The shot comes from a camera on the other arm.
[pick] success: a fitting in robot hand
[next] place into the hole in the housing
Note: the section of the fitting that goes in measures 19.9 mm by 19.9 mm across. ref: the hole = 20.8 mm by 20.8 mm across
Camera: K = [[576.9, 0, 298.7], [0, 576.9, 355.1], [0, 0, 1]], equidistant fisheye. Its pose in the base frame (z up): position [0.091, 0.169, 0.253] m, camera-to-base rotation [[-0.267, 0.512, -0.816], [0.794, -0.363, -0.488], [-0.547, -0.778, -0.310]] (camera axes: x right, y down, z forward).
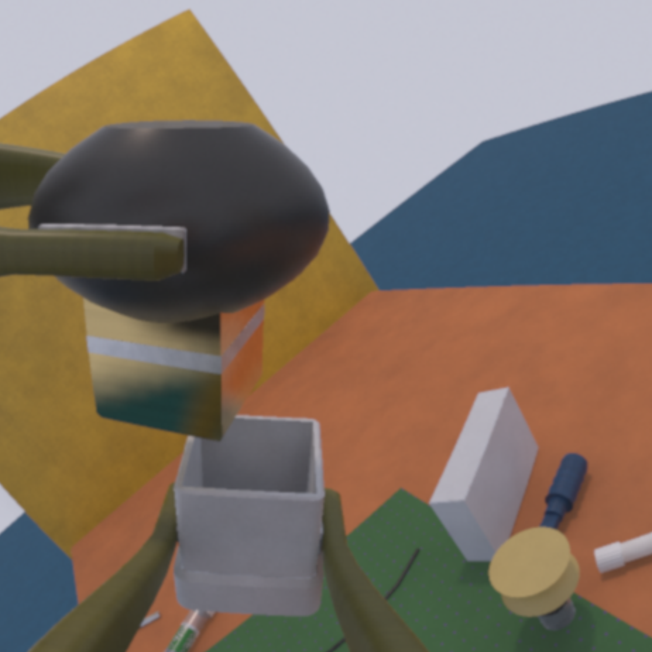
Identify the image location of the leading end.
(183, 398)
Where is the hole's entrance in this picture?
(252, 451)
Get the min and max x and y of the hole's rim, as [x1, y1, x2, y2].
[181, 415, 316, 493]
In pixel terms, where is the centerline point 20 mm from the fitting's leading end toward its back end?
(179, 276)
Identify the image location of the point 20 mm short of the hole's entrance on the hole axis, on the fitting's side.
(255, 342)
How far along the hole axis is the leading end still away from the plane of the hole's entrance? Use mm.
10.6 mm
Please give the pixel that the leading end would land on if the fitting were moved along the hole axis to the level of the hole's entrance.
(186, 453)
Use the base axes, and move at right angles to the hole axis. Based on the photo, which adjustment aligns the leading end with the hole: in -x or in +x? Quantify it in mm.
4.6 mm -x
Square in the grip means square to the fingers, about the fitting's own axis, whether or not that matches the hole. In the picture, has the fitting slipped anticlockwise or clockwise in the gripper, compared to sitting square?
clockwise
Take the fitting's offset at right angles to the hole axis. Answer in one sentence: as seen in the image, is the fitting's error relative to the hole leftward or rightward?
Its error is leftward.
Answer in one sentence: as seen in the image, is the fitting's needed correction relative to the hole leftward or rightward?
Its needed correction is rightward.
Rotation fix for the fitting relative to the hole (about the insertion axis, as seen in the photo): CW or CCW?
CCW
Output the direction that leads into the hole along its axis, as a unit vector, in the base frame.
[0.12, -0.59, -0.80]
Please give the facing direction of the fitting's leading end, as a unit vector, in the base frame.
[0.12, -0.58, -0.80]
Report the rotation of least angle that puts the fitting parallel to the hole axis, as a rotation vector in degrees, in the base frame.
[0, 0, 0]
